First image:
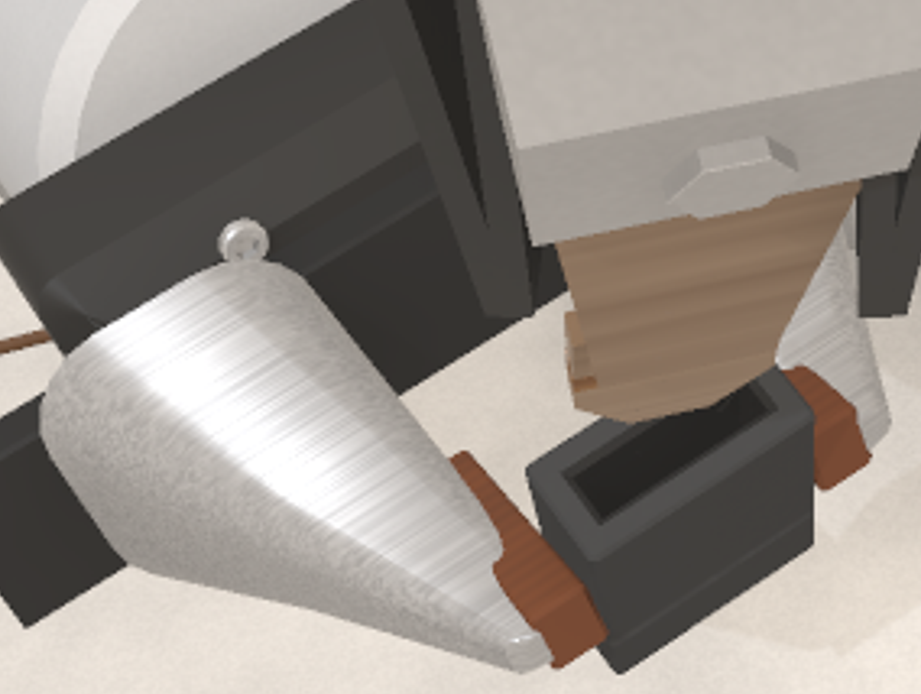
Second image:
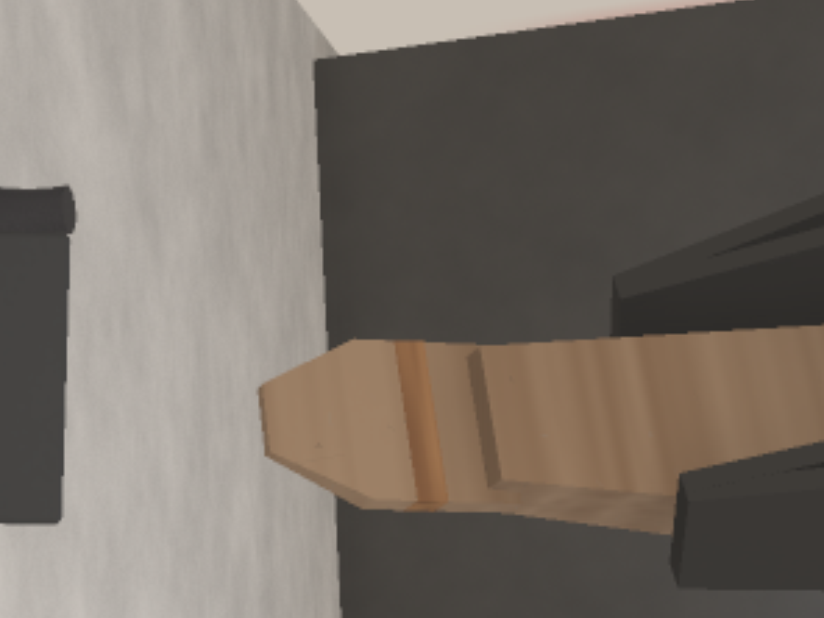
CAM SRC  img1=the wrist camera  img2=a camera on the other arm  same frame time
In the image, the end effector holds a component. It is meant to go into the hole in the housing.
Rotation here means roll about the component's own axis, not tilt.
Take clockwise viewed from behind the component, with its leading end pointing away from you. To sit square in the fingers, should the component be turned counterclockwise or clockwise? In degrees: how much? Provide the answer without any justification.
Clockwise, 14°
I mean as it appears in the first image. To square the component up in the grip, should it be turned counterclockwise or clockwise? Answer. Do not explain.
Clockwise
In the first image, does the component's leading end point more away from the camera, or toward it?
Away
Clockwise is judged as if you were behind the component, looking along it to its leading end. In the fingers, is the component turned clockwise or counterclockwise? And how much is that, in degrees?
Counterclockwise, 14°
